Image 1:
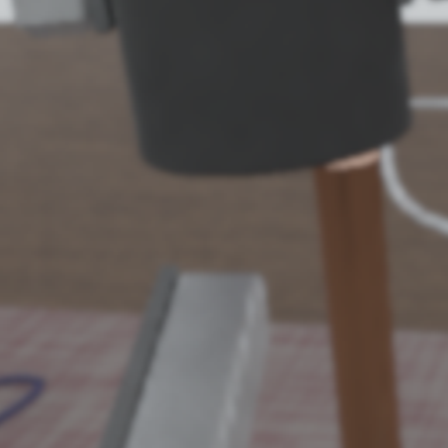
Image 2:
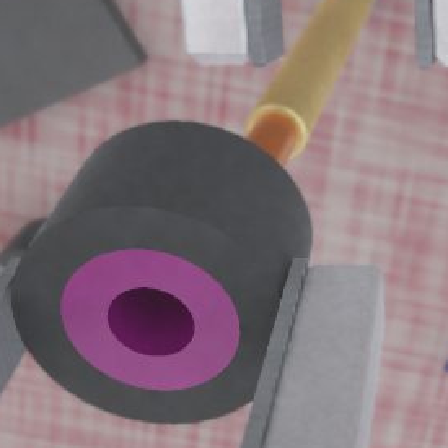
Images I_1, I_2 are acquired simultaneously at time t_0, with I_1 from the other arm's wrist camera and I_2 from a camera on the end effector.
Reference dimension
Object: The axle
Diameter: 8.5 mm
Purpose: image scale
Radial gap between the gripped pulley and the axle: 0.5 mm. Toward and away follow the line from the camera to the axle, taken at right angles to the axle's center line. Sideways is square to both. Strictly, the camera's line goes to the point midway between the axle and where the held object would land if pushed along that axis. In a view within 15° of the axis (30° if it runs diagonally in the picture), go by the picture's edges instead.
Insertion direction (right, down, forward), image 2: [0.04, -0.48, 0.88]
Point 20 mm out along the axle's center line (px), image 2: [138, 381]
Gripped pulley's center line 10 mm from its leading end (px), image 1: [266, 52]
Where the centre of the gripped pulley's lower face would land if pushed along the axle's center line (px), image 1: [285, 200]
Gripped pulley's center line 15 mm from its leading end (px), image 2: [164, 292]
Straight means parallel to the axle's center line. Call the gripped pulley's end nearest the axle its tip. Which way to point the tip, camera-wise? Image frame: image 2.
Away from the camera.
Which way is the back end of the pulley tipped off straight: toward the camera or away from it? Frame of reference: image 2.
The back end is tipped away from the camera.
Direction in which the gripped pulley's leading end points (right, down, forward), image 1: [0.10, 0.95, 0.31]
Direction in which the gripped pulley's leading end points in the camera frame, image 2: [0.00, -0.54, 0.84]
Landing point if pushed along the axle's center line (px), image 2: [208, 199]
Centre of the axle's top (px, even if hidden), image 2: [184, 297]
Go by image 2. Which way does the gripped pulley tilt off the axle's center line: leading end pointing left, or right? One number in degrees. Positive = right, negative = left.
-4.3
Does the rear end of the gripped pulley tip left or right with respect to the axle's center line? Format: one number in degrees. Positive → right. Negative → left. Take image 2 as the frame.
+4.3
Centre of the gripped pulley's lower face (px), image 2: [194, 224]
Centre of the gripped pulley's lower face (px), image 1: [278, 141]
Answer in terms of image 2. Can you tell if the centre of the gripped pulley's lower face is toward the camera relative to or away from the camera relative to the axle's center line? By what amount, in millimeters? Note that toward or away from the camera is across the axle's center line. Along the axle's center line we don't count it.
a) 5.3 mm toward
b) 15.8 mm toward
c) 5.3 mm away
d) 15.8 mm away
b
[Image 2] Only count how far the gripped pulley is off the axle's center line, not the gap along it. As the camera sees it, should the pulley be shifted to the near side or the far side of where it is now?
the far side
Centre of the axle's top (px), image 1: [345, 155]
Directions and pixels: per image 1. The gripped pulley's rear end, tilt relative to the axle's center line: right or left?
Left
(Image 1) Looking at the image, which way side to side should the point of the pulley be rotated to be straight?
Left
